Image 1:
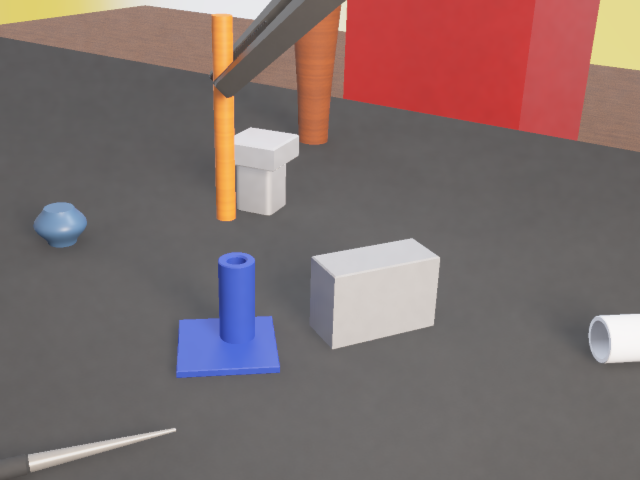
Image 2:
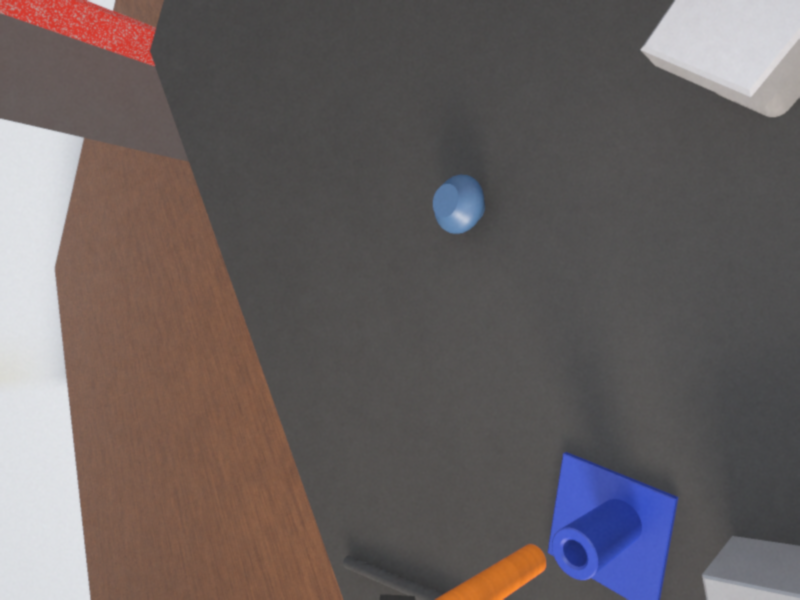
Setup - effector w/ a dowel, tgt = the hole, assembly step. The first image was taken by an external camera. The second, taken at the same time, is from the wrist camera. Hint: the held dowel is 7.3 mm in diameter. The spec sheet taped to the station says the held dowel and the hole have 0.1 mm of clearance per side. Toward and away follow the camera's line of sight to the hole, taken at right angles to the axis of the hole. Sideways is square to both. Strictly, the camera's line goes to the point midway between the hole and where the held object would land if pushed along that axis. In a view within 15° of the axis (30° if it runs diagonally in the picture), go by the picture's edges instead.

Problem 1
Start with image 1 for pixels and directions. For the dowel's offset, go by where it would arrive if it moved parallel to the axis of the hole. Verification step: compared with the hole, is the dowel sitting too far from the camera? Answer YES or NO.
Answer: YES

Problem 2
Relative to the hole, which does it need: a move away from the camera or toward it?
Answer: toward

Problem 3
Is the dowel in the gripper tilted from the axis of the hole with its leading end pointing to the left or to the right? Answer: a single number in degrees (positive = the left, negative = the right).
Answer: 0

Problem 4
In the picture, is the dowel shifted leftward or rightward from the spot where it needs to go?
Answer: It's shifted leftward.

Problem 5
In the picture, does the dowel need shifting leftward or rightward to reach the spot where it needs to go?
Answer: It needs shifting rightward.

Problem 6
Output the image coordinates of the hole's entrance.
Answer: [236, 259]

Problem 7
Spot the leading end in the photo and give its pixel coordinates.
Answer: [226, 217]

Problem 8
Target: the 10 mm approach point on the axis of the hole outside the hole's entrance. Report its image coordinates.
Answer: [235, 236]

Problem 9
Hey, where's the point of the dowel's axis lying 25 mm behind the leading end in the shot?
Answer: [224, 155]

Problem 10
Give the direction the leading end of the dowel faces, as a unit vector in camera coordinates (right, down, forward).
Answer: [-0.03, 0.92, 0.40]

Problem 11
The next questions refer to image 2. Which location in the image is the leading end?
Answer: [534, 558]

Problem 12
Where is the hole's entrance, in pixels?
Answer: [573, 553]

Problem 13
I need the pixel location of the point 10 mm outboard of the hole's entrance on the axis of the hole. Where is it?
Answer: [556, 565]

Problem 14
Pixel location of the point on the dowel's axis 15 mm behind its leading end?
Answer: [502, 578]

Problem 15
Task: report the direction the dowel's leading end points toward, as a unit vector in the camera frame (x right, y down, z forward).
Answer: [0.72, 0.04, 0.69]

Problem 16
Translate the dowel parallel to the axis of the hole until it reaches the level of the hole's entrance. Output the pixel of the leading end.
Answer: [563, 539]

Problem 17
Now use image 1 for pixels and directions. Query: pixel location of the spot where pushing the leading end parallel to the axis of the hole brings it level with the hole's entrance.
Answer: [226, 257]
